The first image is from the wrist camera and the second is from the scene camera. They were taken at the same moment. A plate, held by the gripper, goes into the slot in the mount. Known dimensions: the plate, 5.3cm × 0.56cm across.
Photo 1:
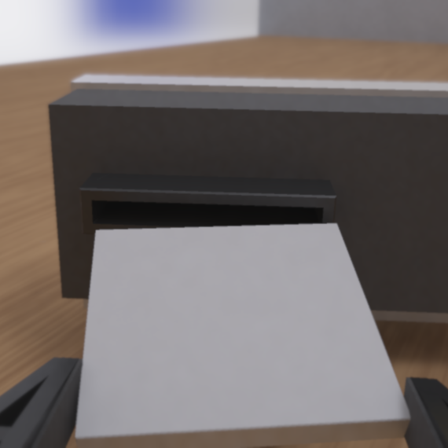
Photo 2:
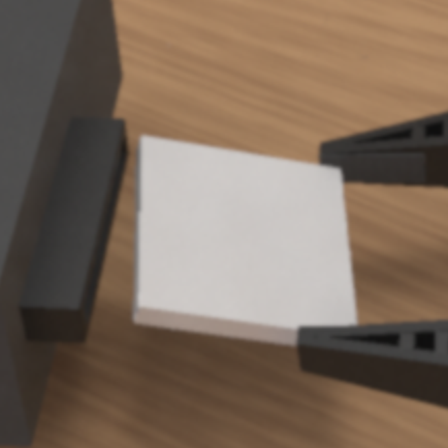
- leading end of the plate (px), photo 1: [217, 235]
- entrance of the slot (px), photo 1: [206, 215]
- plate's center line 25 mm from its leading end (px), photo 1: [229, 319]
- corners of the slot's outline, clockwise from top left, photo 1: [91, 200], [323, 207], [321, 231], [92, 223]
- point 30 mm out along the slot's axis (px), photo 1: [195, 269]
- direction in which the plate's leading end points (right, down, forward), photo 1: [-0.09, -0.61, 0.79]
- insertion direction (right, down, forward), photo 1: [0.05, -0.33, 0.94]
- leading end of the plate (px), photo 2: [137, 224]
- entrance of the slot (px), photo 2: [106, 225]
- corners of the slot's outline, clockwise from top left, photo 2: [124, 135], [127, 152], [87, 325], [83, 307]
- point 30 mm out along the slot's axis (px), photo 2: [238, 231]
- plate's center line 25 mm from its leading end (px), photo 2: [242, 241]
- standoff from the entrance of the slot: 6 mm
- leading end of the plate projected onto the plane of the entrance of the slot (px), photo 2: [110, 223]
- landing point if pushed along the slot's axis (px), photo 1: [219, 226]
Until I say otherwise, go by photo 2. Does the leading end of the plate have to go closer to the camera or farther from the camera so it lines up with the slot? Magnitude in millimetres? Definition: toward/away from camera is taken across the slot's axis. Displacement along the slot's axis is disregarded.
4 mm closer
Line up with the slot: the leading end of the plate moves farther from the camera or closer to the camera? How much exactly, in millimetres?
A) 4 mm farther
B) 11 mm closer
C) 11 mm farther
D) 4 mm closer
D
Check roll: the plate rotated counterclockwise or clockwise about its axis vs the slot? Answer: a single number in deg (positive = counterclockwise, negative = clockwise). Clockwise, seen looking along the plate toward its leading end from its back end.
-1
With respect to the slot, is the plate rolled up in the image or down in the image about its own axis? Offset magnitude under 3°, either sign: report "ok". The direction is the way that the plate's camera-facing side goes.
ok
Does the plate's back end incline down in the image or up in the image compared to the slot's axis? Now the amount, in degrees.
6° down
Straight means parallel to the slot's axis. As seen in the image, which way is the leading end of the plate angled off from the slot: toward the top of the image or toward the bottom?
top
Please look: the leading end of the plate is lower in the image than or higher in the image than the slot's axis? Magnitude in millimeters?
1 mm higher
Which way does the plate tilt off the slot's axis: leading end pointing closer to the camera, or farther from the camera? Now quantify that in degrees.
19° closer
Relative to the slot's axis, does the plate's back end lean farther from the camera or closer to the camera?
farther
